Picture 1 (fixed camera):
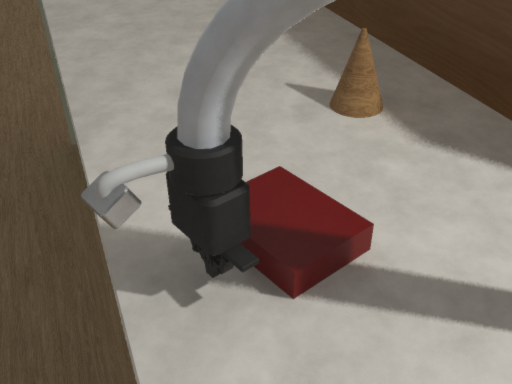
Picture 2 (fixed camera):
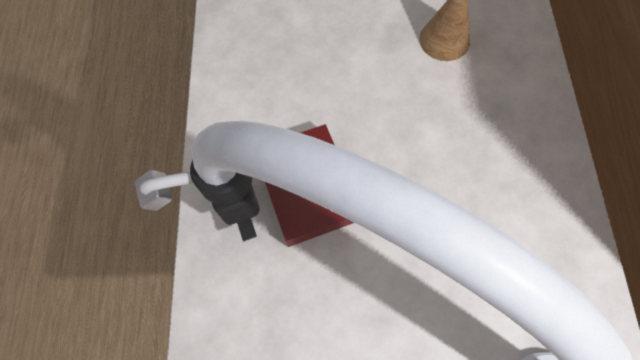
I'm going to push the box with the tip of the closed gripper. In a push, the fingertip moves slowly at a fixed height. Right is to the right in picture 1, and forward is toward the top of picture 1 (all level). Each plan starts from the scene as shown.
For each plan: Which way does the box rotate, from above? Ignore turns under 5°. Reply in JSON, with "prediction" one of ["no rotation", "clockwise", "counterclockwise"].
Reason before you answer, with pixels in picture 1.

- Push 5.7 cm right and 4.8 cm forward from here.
Center of mass: (285, 225)
Path: (213, 272) to (269, 241)
The line of the push goes through the center of mass.
That leaves almost no lever to turn it.
Answer: {"prediction": "no rotation"}

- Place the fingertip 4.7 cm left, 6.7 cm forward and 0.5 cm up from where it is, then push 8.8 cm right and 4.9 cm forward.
Center of mass: (285, 225)
Path: (174, 227) to (254, 199)
Looking along the push, its line passes 6.4 cm left of the center of mass.
Pushing on the left turns it clockwise.
Answer: {"prediction": "clockwise"}
